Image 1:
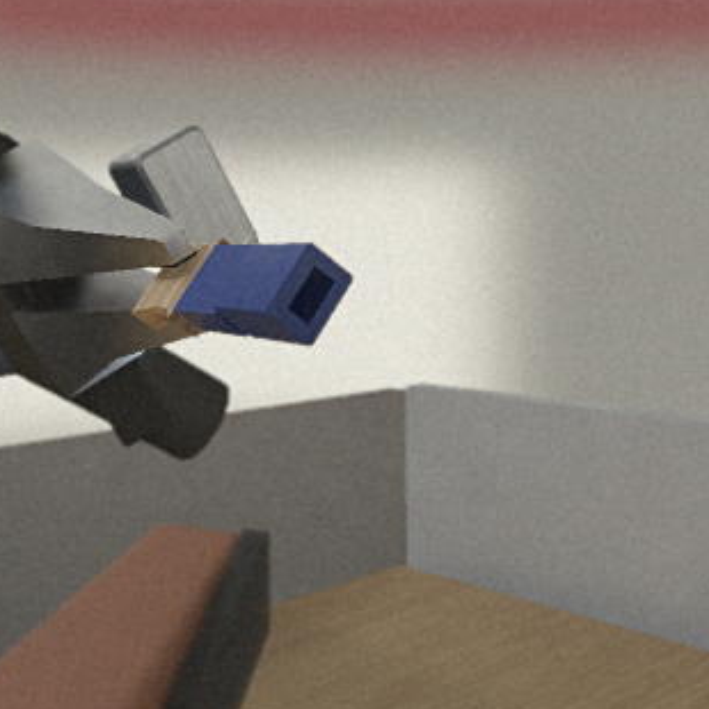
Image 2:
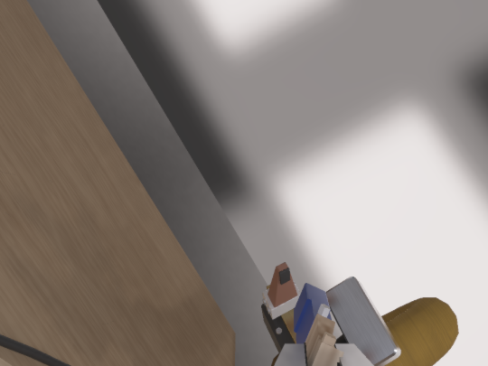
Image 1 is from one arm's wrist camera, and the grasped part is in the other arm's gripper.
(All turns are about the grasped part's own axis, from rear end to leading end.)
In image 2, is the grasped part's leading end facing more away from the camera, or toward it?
away
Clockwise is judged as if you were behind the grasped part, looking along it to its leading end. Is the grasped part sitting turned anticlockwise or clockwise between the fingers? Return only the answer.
clockwise
